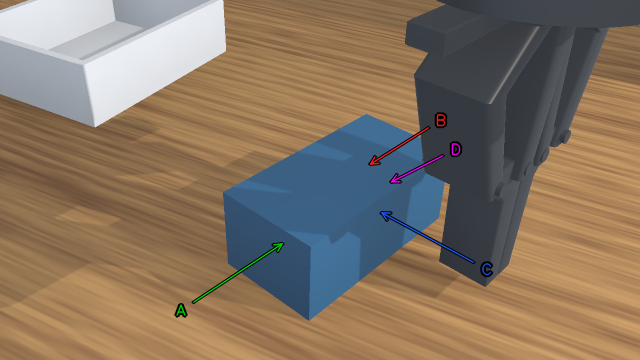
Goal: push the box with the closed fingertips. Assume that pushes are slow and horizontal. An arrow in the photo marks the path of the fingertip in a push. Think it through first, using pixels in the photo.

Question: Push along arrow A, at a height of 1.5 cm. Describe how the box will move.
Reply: Center of mass: (340, 206)
Path: (193, 302) to (282, 243)
Looking along the push, its line passes 0.1 cm left of the center of mass.
That leaves almost no lever to turn it.
Answer: It slides along with almost no turn.
